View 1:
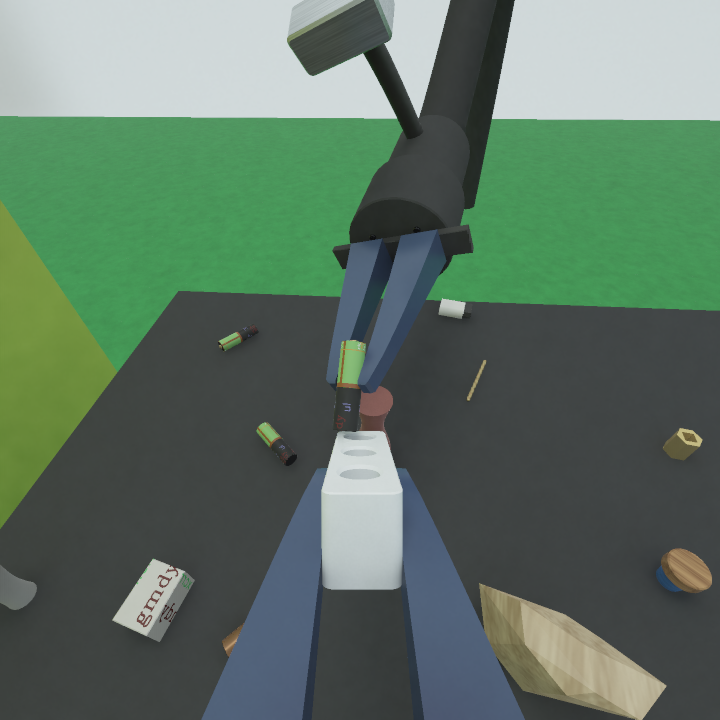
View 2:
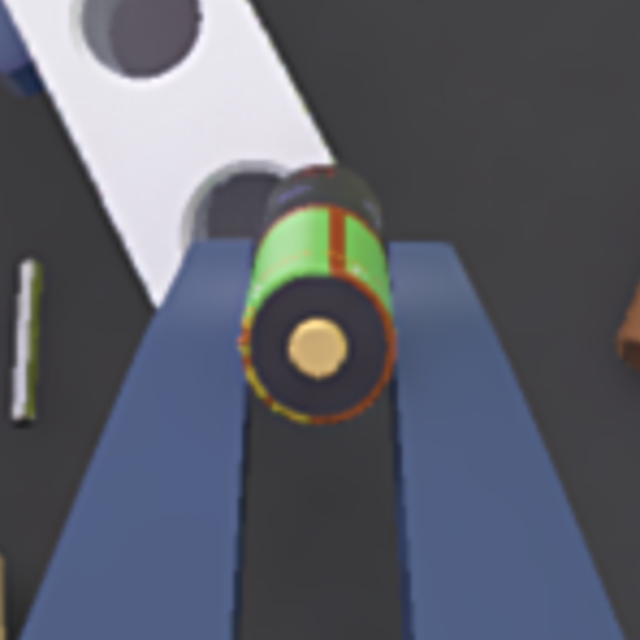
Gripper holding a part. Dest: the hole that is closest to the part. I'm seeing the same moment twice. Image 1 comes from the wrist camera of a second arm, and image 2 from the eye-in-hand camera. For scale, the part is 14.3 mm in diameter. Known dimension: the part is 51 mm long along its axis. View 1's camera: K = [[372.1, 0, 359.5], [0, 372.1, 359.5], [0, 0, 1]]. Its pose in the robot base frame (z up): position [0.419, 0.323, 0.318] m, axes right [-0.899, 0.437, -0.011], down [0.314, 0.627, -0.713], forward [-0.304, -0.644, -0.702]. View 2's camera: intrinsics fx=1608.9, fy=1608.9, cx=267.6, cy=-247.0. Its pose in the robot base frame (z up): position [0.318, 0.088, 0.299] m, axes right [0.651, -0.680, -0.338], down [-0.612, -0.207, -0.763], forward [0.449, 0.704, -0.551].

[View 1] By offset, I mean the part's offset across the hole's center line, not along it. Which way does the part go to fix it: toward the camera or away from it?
Toward the camera, 3 mm.

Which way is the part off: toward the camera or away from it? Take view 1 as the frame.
Away from the camera, 3 mm.

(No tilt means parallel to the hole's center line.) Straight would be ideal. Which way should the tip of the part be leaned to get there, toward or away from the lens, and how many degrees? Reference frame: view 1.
Away from the lens, 8.4°

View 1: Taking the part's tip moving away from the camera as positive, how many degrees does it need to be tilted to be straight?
8.4°

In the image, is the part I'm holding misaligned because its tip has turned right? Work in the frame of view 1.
No

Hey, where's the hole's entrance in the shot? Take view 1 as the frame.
(359, 436)

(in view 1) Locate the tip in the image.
(344, 430)

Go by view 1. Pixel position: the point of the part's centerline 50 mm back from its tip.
(353, 342)

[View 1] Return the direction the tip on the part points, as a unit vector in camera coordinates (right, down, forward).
[-0.10, 0.99, -0.13]

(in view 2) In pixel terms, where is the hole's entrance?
(253, 235)

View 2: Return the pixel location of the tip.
(323, 221)

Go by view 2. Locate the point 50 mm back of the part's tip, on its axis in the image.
(318, 346)

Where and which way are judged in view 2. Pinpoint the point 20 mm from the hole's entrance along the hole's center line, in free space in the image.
(246, 245)

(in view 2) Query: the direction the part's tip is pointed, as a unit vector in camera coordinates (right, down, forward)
[0.04, 0.06, 1.00]

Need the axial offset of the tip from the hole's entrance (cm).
0.3 cm

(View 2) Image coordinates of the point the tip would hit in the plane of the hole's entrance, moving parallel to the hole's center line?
(323, 220)

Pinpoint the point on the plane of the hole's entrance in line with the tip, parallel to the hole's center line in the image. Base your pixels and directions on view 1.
(344, 435)
